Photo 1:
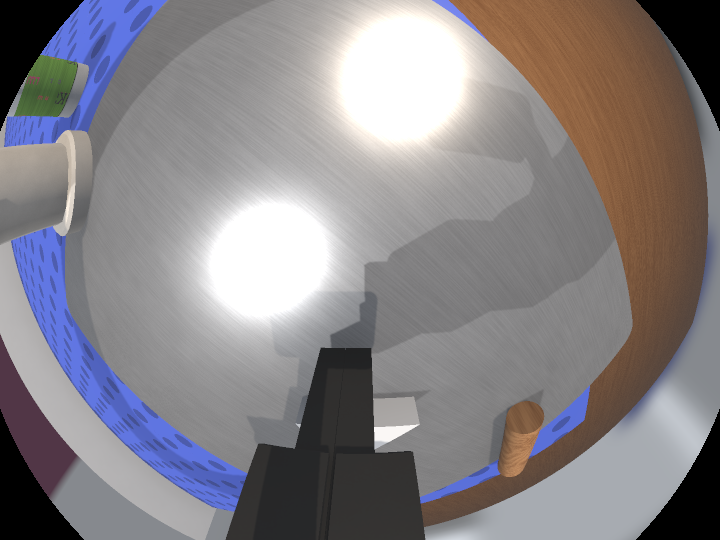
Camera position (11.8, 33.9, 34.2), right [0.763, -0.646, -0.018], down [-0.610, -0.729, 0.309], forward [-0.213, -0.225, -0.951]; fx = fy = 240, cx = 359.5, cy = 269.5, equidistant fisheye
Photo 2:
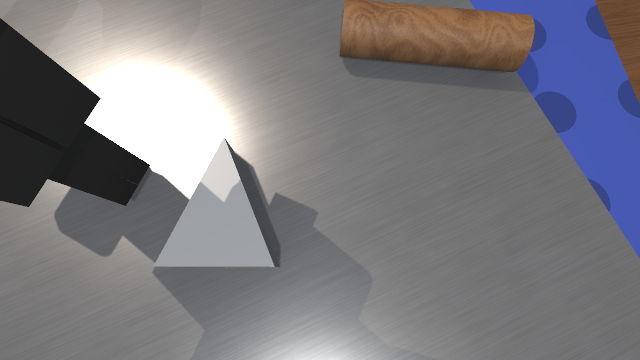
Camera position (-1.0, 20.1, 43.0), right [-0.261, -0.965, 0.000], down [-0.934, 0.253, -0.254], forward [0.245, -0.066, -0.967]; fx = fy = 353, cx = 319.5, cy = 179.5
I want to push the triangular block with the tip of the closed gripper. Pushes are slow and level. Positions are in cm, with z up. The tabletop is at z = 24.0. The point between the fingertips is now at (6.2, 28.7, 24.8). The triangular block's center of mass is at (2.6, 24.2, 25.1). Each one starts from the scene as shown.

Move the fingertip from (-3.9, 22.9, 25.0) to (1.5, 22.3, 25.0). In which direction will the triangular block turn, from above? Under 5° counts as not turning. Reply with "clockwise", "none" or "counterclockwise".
counterclockwise

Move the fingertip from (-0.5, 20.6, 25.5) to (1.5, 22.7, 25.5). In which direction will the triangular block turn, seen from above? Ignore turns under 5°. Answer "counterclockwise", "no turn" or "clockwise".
clockwise

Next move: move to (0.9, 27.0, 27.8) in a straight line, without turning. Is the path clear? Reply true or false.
true

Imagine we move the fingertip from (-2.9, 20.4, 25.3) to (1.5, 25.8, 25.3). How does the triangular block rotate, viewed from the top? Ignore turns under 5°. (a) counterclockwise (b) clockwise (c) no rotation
b

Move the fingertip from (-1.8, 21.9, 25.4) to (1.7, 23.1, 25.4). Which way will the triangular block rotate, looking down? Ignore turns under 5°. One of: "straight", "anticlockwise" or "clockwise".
anticlockwise

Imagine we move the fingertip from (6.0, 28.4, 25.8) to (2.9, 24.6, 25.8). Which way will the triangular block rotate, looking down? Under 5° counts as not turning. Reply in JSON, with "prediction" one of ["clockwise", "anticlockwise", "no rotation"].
{"prediction": "no rotation"}

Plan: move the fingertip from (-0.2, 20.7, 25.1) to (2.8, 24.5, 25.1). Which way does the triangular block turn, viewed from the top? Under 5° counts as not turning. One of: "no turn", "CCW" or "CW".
CW

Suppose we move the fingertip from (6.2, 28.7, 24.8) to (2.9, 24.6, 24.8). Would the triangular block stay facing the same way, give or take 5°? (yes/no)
yes
